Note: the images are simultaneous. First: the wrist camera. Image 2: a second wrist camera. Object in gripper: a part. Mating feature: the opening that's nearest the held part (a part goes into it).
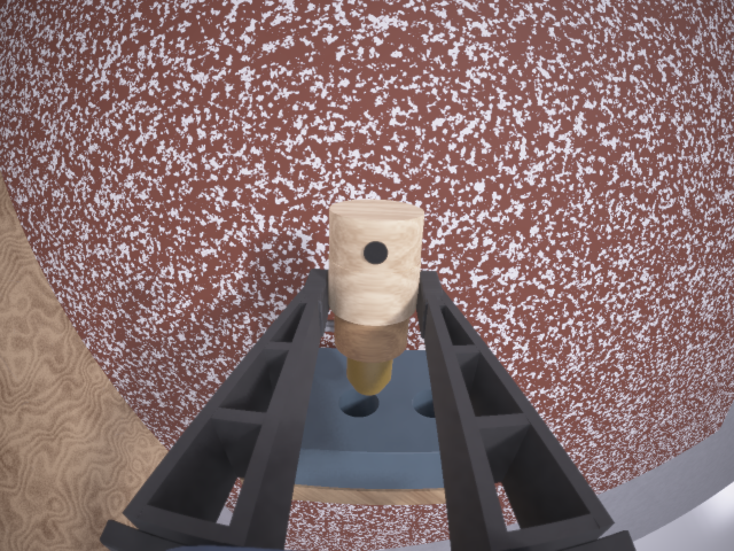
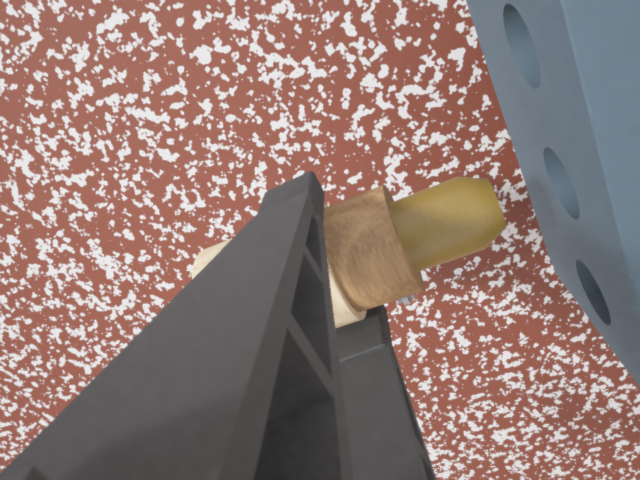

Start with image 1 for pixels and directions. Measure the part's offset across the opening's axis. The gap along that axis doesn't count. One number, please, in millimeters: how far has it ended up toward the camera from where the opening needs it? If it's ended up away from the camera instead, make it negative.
+6 mm
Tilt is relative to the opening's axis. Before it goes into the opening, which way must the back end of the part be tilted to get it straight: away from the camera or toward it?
The back end must be tilted 2° toward the camera.
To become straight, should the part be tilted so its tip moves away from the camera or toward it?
It should be tilted so its tip moves away from the camera.
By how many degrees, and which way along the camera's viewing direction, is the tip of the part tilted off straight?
2° toward the camera
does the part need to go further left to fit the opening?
yes
